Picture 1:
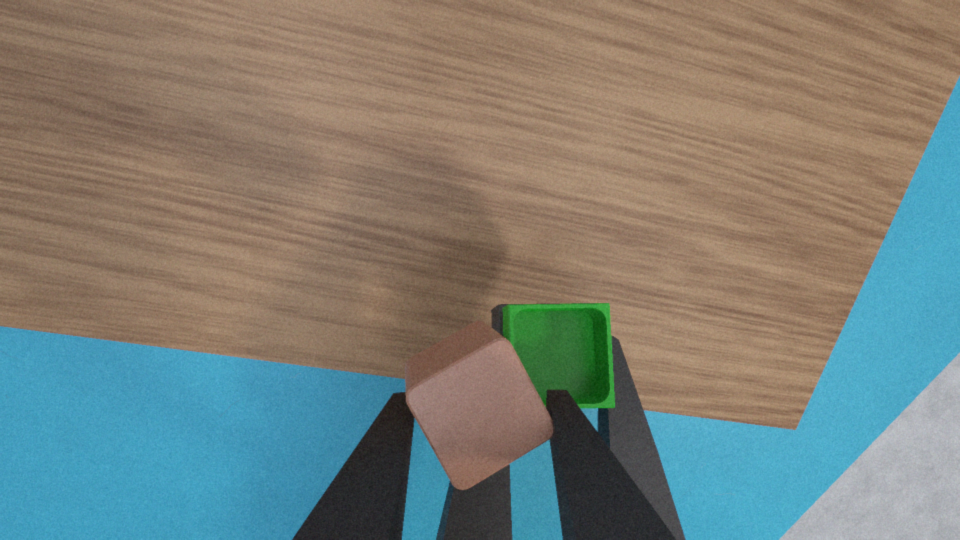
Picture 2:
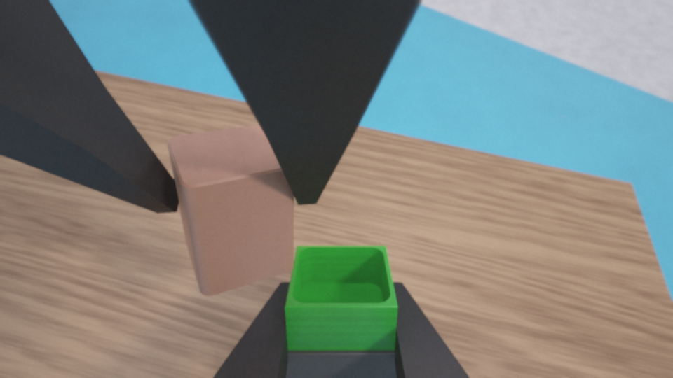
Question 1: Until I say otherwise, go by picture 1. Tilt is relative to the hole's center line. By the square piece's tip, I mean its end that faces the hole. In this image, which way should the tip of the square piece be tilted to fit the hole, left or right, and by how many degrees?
Right, 4.3 degrees
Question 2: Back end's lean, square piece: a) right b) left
a
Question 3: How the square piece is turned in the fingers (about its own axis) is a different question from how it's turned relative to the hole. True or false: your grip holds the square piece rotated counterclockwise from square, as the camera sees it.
True
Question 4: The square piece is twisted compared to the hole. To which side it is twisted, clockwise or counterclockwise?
Counterclockwise
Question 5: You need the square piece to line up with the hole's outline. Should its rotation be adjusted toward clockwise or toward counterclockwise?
It should be adjusted toward clockwise.
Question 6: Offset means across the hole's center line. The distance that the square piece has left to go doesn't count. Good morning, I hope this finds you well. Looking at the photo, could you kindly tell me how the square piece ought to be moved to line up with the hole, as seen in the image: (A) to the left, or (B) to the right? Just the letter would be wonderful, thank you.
B
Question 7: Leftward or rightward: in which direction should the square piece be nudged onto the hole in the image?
Rightward
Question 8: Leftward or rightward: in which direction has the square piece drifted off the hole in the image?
Leftward
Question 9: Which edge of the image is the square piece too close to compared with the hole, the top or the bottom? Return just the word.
bottom
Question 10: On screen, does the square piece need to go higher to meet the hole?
Yes
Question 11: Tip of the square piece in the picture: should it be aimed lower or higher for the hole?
lower
